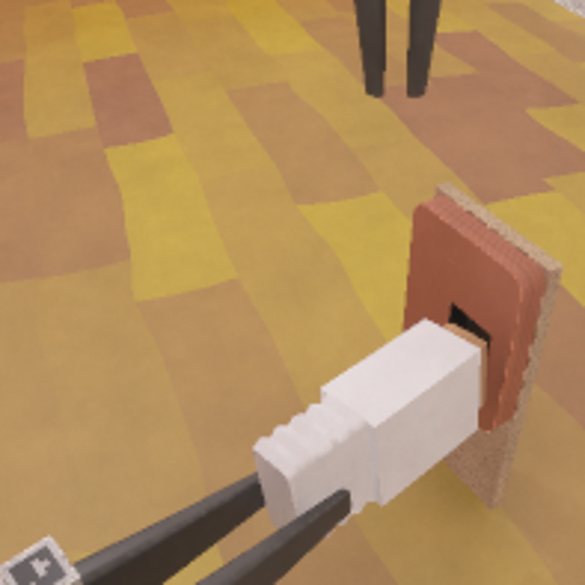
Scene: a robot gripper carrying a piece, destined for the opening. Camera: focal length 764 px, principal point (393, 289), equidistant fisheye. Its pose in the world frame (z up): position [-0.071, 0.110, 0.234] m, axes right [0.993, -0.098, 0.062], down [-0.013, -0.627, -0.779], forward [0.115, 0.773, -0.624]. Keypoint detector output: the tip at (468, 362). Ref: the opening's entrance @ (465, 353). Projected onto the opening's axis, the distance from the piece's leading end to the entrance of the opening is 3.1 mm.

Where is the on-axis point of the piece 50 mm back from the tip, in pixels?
(348, 451)
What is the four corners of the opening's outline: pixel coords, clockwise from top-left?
(451, 302), (490, 336), (477, 401), (442, 367)
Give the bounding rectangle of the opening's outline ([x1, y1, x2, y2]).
[442, 302, 490, 401]
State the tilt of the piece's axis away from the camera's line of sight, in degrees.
55°
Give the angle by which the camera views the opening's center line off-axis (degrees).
58°
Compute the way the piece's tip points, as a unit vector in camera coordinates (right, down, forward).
[0.71, -0.44, 0.56]
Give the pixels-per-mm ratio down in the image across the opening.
3.2
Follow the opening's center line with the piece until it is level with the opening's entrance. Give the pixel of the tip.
(476, 358)
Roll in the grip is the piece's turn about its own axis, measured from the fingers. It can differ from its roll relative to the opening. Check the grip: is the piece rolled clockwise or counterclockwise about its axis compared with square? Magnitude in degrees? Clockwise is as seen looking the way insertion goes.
0°
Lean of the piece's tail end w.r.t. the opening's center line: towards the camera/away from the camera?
towards
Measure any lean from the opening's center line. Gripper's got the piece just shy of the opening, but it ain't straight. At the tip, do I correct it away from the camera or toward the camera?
Toward
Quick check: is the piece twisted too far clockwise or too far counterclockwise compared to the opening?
counterclockwise
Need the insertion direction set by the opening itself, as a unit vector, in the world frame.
[0.86, 0.50, 0.00]
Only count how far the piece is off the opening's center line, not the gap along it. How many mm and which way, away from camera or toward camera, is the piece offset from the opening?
4.3 mm toward the camera.
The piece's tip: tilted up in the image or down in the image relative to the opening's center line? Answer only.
up
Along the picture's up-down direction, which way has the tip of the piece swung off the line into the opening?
Upward
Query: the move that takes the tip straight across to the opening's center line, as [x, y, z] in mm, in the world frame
[-2.6, 4.4, -1.6]
